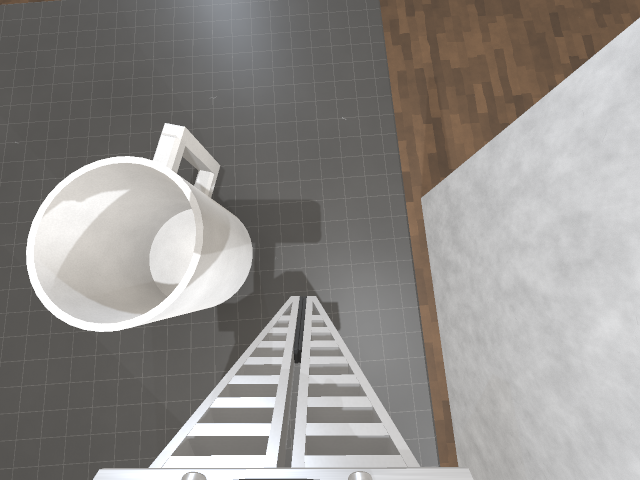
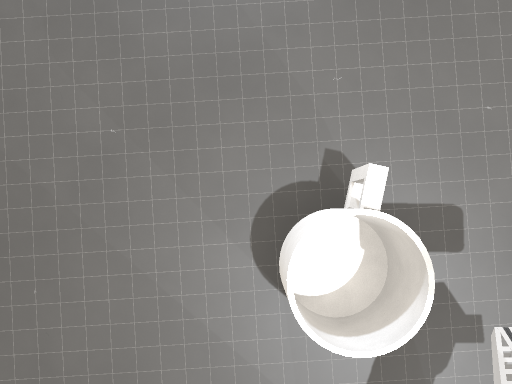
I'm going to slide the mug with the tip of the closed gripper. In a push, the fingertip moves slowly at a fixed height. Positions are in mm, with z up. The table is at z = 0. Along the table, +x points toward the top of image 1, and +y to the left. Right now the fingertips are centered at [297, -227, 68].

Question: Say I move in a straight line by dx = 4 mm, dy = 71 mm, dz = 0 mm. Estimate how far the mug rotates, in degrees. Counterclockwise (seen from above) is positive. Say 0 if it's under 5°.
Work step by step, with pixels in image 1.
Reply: The push goes from [303, 302] to [166, 293].
In image 1, it goes mostly left.
The center of mass is at [177, 242]. Projected to the push's height, it's at [141, 232].
The push's line passes below the center of mass.
Pushing left, below the center of mass, turns it clockwise.
Answer: -18
